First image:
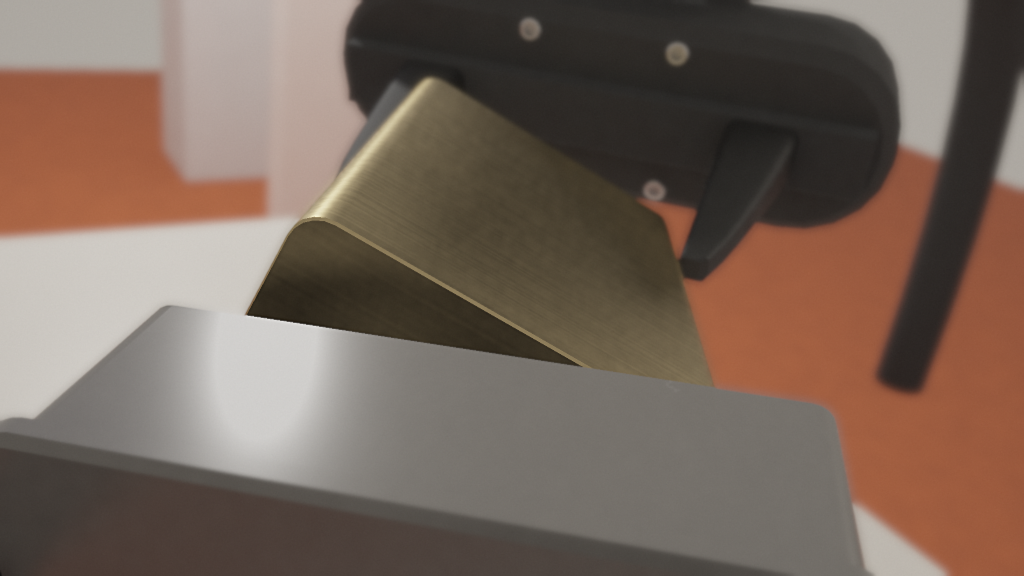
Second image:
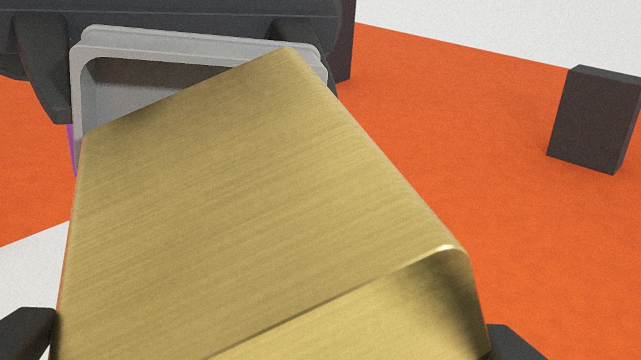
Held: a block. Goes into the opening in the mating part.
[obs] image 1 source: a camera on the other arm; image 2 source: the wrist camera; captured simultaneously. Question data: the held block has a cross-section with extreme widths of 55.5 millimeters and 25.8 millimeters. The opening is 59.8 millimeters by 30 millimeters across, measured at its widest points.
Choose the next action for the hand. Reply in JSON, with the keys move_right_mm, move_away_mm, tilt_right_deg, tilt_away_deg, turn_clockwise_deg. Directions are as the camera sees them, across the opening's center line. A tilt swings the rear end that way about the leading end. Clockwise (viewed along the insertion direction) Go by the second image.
{"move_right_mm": -2.0, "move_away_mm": 0.5, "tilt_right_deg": -7, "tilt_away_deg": -5, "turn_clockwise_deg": 27}
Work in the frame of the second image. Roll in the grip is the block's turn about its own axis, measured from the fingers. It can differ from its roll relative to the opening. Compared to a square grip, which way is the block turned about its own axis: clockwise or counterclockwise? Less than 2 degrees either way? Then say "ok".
Counterclockwise
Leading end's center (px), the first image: (476, 426)
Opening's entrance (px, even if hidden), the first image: (470, 496)
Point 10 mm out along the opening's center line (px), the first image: (492, 436)
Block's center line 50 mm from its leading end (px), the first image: (507, 263)
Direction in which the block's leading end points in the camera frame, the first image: [-0.06, 0.38, -0.92]
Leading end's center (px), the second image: (209, 132)
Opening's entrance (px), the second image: (202, 121)
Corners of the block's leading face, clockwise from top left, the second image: (75, 136), (294, 40), (327, 129), (130, 218)
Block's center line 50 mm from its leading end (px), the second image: (243, 250)
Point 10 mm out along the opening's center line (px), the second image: (201, 133)
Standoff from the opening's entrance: 10.6 mm
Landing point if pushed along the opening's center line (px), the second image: (209, 119)
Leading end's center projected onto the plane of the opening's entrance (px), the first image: (451, 488)
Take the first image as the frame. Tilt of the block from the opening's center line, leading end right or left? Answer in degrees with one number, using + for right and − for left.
+6
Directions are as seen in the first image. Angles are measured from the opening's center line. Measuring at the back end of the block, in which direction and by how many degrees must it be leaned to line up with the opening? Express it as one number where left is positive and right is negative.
-6°
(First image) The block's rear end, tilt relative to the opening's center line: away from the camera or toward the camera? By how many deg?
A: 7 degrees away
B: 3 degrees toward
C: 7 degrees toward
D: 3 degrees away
A
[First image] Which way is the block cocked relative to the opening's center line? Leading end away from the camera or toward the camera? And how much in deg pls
Toward, 7 degrees
